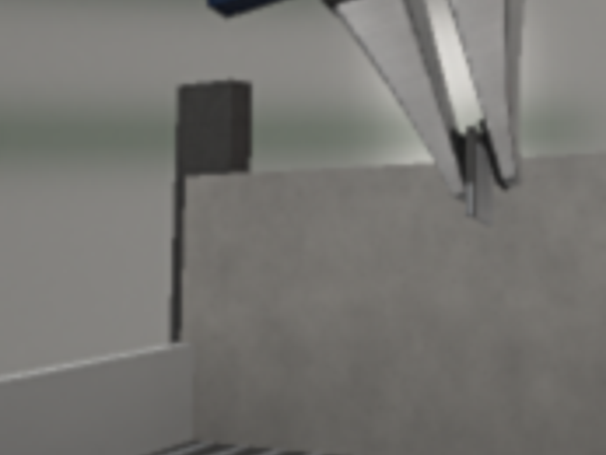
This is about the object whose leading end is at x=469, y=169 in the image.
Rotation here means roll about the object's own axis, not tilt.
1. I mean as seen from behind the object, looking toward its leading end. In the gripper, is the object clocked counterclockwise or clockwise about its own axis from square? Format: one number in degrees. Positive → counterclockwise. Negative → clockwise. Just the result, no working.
+15
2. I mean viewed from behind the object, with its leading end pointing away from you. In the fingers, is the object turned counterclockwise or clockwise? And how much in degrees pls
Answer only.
Counterclockwise, 15 degrees
